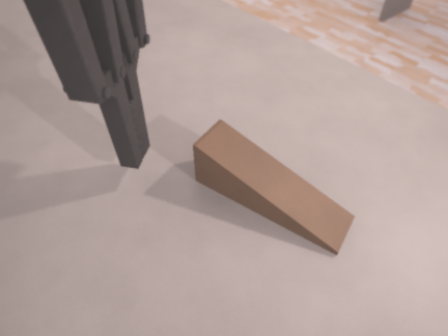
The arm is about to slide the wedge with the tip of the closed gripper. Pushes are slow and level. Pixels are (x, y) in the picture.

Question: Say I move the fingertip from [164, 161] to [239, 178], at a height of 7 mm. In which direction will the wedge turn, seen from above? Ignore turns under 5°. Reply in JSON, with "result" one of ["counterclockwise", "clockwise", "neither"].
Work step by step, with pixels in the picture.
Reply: In the picture, it goes mostly right.
The center of mass is at [254, 178].
The push's line passes through the center of mass.
Pushing right, through the center of mass, slides it with almost no turn.
Answer: {"result": "neither"}
